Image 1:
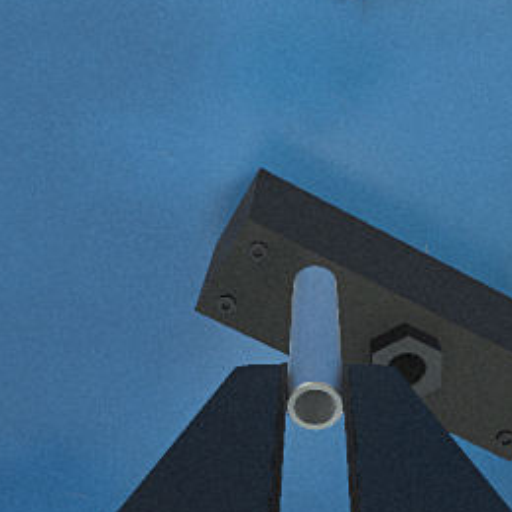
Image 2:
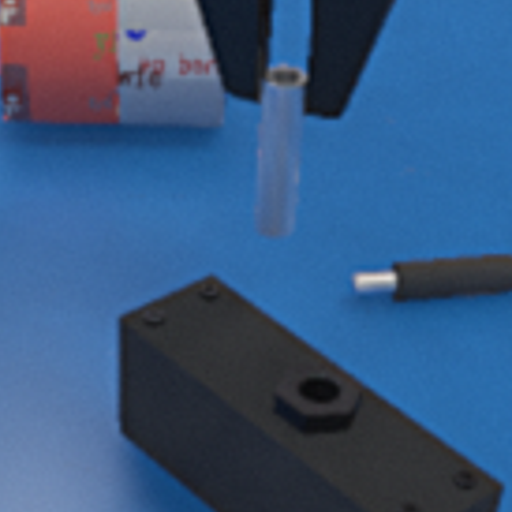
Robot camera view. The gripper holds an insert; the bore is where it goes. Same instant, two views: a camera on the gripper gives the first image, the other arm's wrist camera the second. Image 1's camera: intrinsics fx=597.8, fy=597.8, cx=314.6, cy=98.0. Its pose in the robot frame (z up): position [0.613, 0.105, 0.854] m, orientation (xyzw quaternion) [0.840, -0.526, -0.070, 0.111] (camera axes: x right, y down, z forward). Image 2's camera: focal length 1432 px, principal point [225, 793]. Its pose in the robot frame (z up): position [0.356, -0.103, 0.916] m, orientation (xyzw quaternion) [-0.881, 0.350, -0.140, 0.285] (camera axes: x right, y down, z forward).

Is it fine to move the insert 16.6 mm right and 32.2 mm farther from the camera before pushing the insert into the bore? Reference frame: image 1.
Yes. It's already straight, so go ahead.
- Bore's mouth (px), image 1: [406, 370]
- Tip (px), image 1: [315, 285]
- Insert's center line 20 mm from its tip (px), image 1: [315, 356]
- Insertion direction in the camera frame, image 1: [0.00, -0.26, 0.97]
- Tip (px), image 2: [273, 226]
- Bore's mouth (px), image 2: [319, 388]
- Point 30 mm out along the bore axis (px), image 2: [336, 250]
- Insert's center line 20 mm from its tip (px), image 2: [281, 131]
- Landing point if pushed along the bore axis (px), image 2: [269, 282]
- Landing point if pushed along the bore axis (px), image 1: [315, 251]
